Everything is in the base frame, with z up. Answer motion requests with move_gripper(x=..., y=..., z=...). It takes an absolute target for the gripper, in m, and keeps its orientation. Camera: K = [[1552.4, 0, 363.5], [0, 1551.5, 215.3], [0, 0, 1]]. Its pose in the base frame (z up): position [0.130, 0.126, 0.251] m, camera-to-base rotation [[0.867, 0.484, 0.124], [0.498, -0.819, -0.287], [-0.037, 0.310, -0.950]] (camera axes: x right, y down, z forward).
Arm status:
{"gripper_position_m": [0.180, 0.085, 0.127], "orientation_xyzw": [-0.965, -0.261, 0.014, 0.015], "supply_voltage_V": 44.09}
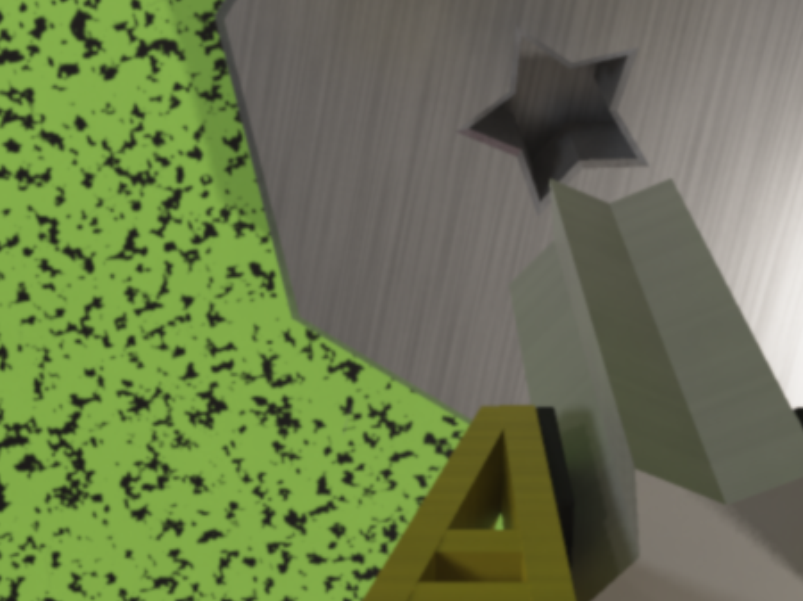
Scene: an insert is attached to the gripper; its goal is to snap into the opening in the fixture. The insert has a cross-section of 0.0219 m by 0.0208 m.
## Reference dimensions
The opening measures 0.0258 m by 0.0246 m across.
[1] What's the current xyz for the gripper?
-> [0.180, 0.085, 0.127]
